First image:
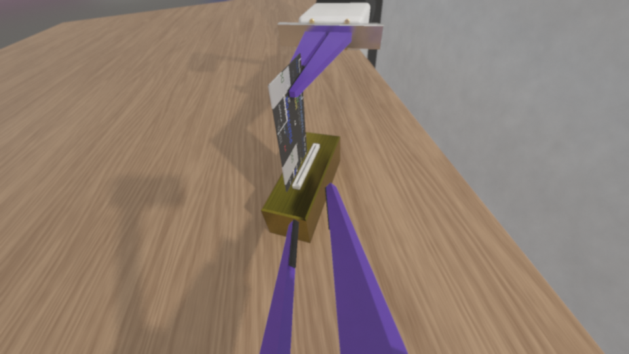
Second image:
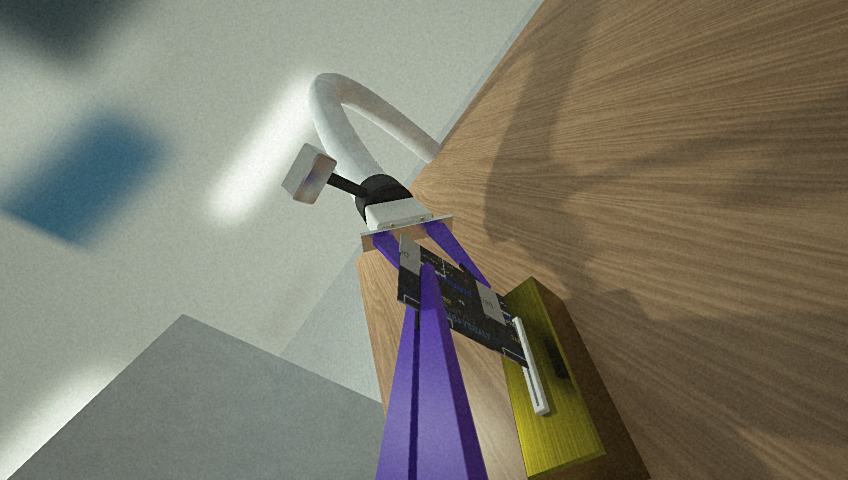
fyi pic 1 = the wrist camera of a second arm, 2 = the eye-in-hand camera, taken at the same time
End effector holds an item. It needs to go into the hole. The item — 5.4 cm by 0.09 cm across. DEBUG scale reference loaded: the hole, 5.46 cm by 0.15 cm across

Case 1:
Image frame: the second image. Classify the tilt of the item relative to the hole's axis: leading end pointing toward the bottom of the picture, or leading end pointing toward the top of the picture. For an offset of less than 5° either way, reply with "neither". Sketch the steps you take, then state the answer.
Leading end at (514, 328)
50 mm back along its center line: (452, 292)
If it were straight, that would be at (454, 288)
The difference has a component of 4.8 px toward the bottom of the picture
At about 1.82 px/mm, that's 4.8 / 1.82 = 2.6 mm
Its back end leans asin(2.6 / 50) = 3° that way, so its leading end points toward the top of the picture
Final answer: neither
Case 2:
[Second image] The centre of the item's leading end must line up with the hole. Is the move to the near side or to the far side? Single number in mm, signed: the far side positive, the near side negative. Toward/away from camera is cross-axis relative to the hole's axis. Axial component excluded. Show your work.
The second image: leading end at (514, 328), hole at (524, 358)
The first image: leading end at (297, 169), hole at (306, 162)
Let g be the gap along the axis, d the offset away from the second image's camera, and s the offset downward in the second image
s ≈ -11.2 mm
In the second image it looks 12.4 mm out along the axis: 0.7 g + 0.71 d + 0.03 s = 12.4
In the first image it looks -5.0 mm out along the axis: 0.74 g - 0.66 d + 0.11 s = -5.0
Solving: g = 5.8 mm, d = 12.2 mm
Final answer: -12.2
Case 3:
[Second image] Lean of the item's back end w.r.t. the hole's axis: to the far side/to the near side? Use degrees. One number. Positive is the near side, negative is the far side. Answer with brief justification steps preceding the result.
If it were straight, the item would be seen about 48° from end-on
It's seen about 47° from end-on
Its back end leans 48 - 47 = 1° to the near side, so its leading end points to the far side
Final answer: 1
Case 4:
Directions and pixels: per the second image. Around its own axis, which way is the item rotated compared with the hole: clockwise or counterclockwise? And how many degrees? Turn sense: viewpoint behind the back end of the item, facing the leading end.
counterclockwise, 2°
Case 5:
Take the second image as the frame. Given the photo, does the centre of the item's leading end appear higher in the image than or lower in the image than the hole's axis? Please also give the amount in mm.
higher, 11.2 mm
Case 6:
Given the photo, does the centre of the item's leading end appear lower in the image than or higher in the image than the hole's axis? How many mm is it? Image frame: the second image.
higher, 11.2 mm
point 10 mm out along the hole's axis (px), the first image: (305, 154)
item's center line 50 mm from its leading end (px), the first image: (292, 119)
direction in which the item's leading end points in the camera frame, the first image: [0.04, 0.70, 0.71]
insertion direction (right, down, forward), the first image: [0.08, 0.68, 0.73]
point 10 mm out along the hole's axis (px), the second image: (512, 350)
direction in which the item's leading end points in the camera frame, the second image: [0.79, 0.50, 0.36]
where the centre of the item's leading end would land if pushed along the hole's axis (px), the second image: (521, 333)
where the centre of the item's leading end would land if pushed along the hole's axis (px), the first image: (298, 174)
